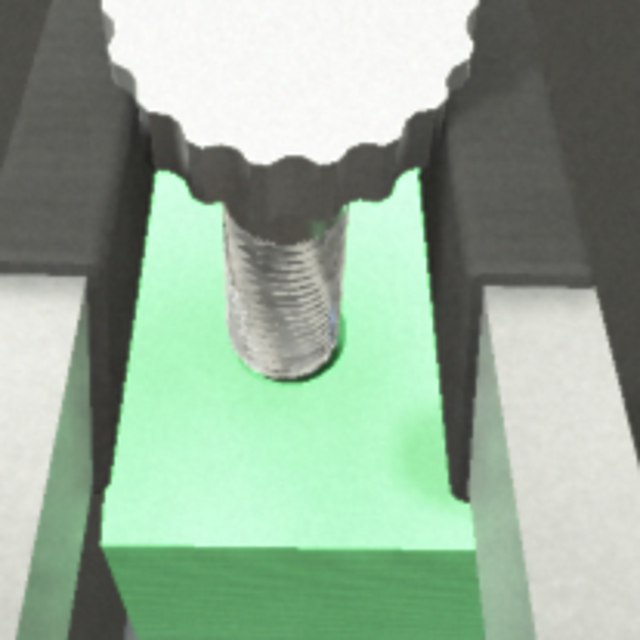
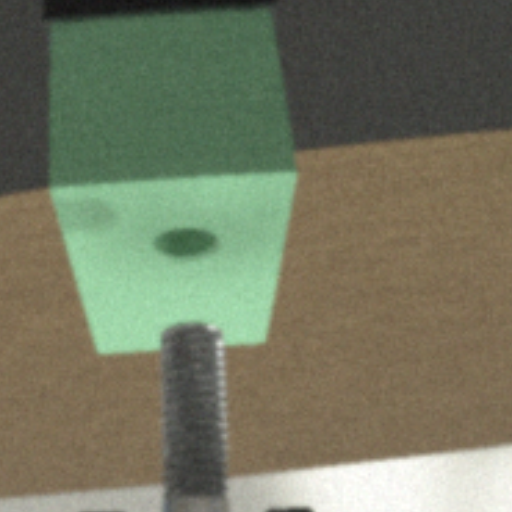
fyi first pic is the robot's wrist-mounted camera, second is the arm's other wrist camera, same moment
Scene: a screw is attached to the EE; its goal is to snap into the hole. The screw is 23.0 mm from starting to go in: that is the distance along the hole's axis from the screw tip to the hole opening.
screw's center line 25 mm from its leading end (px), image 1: (285, 218)
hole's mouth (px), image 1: (291, 328)
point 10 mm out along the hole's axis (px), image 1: (288, 292)
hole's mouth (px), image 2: (184, 246)
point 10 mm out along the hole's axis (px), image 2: (187, 291)

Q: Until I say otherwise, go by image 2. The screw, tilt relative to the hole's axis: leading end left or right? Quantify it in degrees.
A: 3° right
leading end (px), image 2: (191, 333)
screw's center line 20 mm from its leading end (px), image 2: (194, 440)
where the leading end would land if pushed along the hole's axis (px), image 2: (183, 222)

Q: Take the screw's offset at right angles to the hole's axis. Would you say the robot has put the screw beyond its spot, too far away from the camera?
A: No

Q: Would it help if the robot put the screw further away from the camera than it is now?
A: Yes
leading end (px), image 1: (282, 326)
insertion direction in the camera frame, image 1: [0.04, 0.56, 0.83]
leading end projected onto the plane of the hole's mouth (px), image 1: (290, 408)

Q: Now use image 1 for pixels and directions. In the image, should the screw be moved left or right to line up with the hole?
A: Right

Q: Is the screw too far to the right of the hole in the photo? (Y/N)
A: N
